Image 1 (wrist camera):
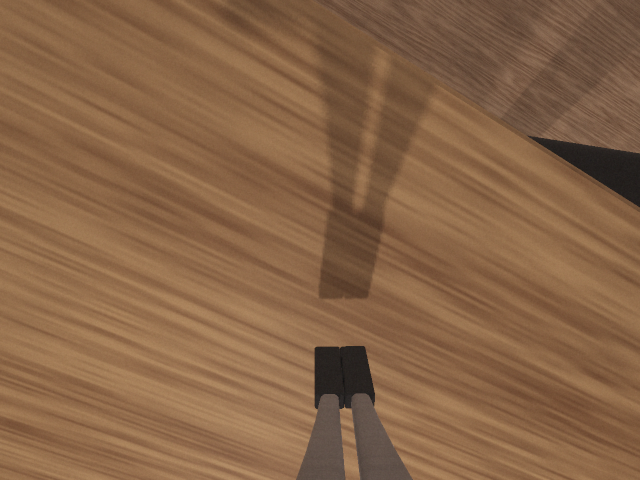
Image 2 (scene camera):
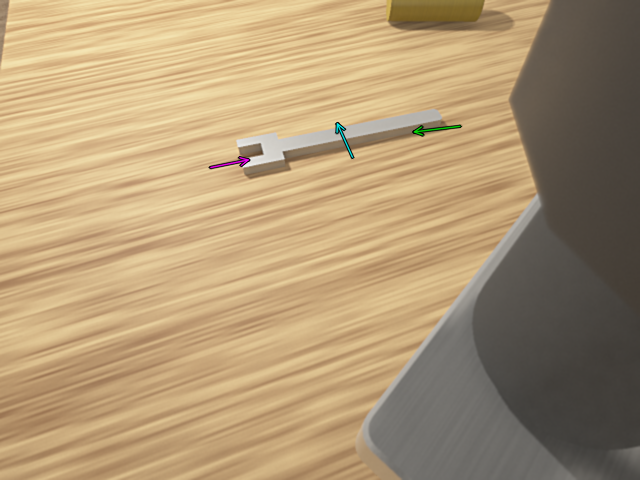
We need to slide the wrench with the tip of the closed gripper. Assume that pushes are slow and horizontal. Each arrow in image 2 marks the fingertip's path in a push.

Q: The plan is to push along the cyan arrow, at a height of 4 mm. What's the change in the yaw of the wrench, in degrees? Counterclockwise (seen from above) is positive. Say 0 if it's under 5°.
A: 22
